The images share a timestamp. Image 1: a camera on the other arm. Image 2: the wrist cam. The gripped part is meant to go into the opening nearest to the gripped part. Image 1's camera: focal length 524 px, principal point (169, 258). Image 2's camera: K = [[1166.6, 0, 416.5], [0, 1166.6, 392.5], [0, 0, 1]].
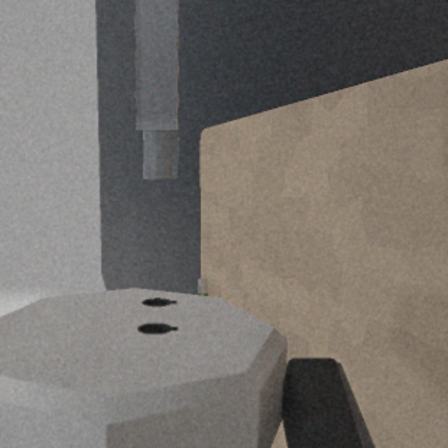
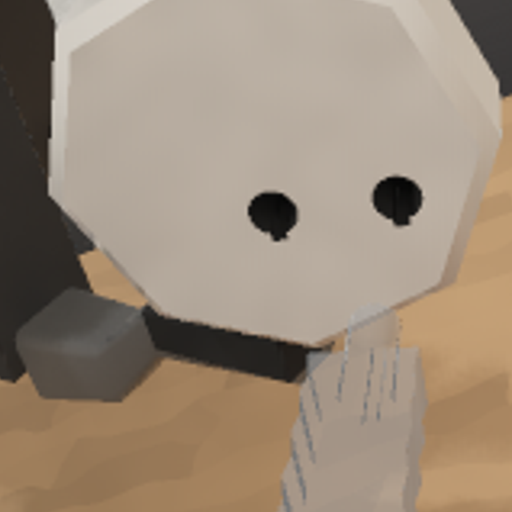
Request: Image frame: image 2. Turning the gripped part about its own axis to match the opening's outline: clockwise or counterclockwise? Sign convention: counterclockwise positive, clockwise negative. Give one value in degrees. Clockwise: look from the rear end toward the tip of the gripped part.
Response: 2
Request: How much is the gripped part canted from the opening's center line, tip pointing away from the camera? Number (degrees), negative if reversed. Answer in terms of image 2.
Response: 0
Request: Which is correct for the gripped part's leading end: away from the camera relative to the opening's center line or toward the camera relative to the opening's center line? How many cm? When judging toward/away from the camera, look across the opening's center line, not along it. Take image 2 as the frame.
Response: Away, 0.07 cm
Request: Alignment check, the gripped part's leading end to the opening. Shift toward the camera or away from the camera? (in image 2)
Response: Toward
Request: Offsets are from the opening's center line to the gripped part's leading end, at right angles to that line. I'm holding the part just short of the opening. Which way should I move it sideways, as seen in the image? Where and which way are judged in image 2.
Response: Right.
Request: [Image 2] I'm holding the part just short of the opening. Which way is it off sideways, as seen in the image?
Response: Left.
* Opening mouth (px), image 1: (157, 302)
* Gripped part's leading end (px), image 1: (158, 178)
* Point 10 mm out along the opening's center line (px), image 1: (156, 252)
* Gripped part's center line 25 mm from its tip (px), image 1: (157, 32)
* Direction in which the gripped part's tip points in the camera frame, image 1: [0.00, 0.97, 0.23]
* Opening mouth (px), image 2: (397, 198)
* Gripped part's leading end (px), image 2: (375, 324)
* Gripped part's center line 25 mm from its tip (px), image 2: (351, 500)
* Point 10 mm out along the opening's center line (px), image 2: (393, 245)
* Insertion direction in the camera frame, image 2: [0.03, -0.65, 0.76]
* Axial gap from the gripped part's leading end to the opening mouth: 2.39 cm
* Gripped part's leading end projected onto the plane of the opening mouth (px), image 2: (387, 202)
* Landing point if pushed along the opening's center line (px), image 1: (159, 304)
